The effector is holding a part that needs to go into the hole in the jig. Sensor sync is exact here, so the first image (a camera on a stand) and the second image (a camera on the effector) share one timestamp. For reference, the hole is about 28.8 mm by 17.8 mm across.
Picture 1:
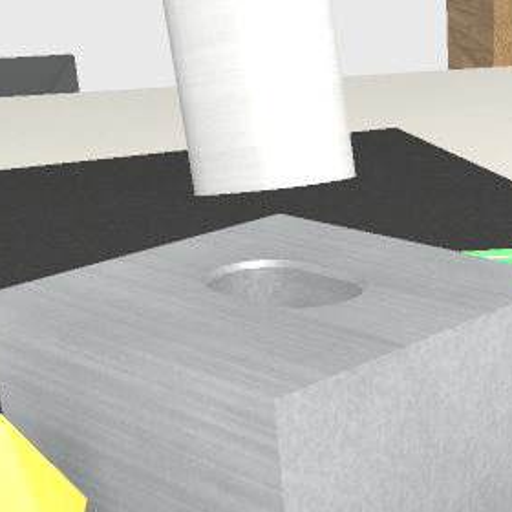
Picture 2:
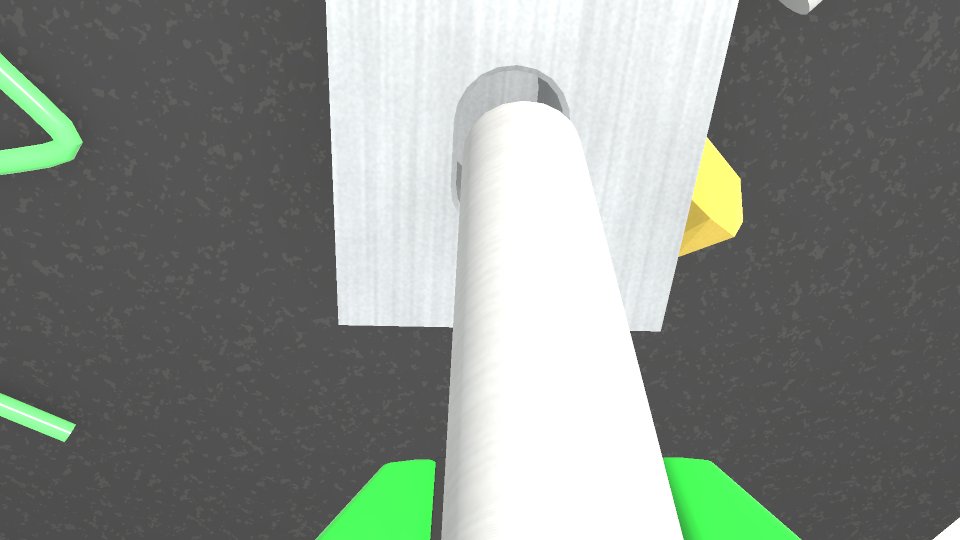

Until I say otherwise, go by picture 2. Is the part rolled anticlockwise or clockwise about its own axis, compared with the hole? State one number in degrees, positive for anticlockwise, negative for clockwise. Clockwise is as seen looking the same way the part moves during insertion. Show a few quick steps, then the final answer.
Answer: Across its leading end, its midline runs from [463, 190] to [578, 189]
Matched to the hole, that would run from [463, 186] to [578, 193]
So it's rolled about 5° anticlockwise
Final answer: 5

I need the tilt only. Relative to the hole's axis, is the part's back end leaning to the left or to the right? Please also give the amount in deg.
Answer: left, 7 degrees

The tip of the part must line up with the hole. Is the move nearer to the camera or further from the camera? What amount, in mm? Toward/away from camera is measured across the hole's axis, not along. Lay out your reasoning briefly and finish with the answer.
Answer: Picture 2: leading end at [521, 189], hole at [509, 157]
Picture 1: leading end at [274, 185], hole at [283, 282]
Let g be the gap along the axis, d the offset away from picture 2's camera, and s the offset to the right in picture 2
s ≈ 0.1 mm
In picture 2 it looks 5.2 mm out along the axis: 0.33 g + 0.94 d = 5.2
In picture 1 it looks 15.1 mm out along the axis: 0.96 g + 0.13 d - 0.26 s = 15.1
Solving: g = 15.8 mm, d = 0.0 mm
Final answer: 0.0 mm

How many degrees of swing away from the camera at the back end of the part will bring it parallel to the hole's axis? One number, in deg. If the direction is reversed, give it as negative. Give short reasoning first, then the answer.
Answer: If it were straight, the part would be seen about 22° from end-on
It's seen about 31° from end-on
Its back end leans 31 - 22 = 9° further from the camera, so its leading end points nearer to the camera
Final answer: -9
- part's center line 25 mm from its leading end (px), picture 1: [248, 19]
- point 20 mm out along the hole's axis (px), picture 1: [272, 158]
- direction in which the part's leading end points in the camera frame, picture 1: [0.12, 0.96, 0.25]
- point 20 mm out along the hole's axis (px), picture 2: [524, 200]
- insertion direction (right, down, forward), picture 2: [-0.07, -0.47, 0.88]
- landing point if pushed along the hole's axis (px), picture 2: [509, 157]
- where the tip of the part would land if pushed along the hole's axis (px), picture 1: [282, 282]
